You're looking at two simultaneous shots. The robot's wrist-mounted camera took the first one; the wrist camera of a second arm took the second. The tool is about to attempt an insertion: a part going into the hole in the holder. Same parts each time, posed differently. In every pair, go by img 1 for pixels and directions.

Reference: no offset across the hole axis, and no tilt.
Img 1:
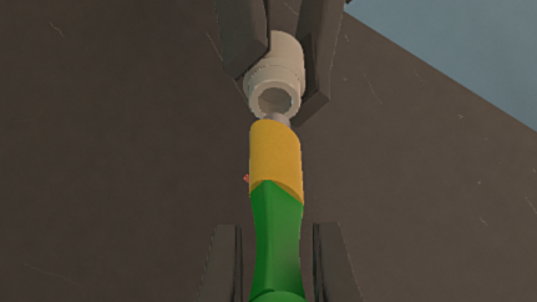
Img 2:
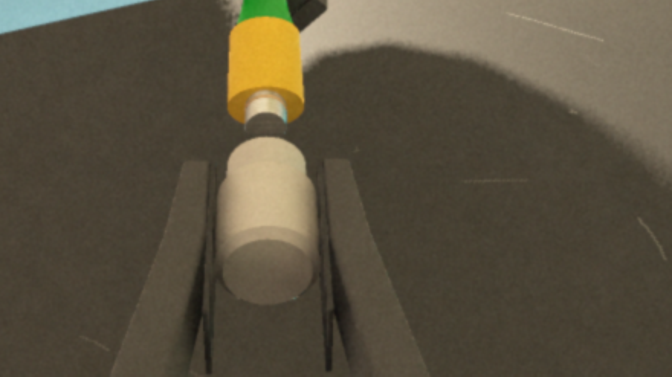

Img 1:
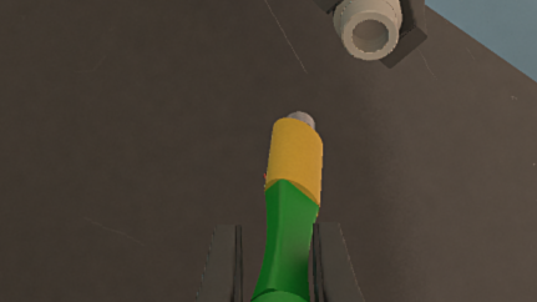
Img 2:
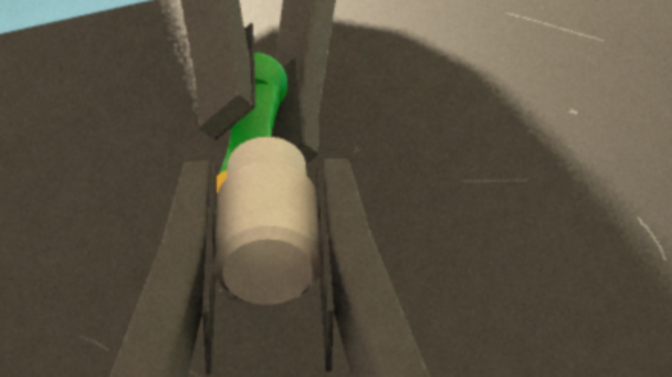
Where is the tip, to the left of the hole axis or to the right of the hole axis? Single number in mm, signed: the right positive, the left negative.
-18
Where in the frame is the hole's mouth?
(370, 36)
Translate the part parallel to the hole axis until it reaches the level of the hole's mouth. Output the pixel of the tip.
(299, 123)
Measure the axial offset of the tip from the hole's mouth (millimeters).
0

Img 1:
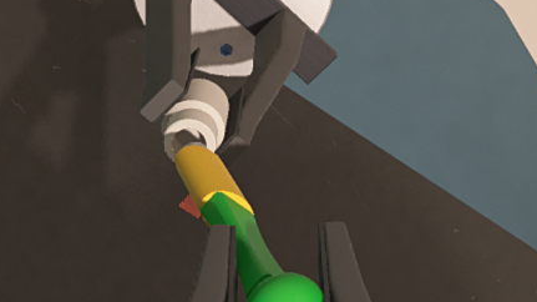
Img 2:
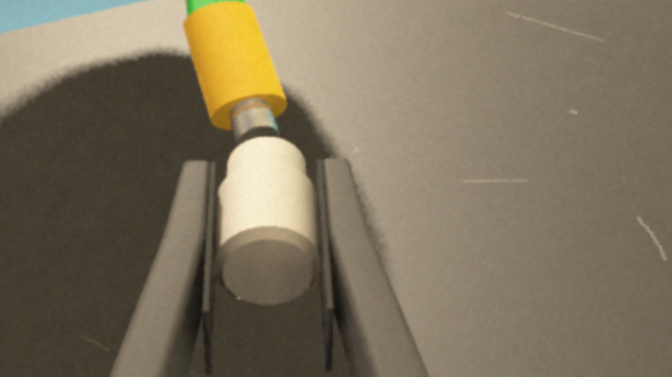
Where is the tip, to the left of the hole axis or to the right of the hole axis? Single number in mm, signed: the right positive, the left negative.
2
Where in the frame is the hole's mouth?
(189, 144)
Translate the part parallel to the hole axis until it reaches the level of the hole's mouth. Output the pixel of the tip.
(196, 144)
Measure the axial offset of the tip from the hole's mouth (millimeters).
6
